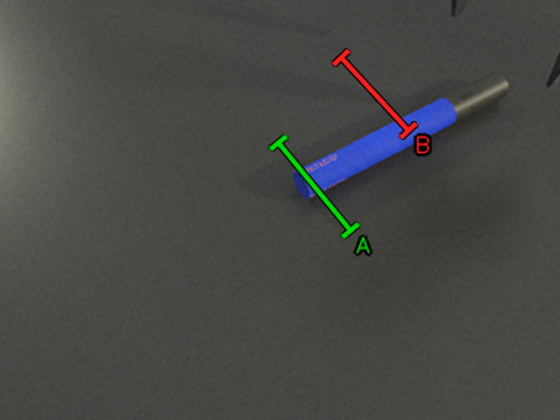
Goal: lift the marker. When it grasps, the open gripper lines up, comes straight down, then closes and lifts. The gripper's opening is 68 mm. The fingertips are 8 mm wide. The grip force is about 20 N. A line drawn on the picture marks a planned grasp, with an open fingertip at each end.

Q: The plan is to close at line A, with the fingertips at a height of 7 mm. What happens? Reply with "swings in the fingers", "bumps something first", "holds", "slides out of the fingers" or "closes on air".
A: holds
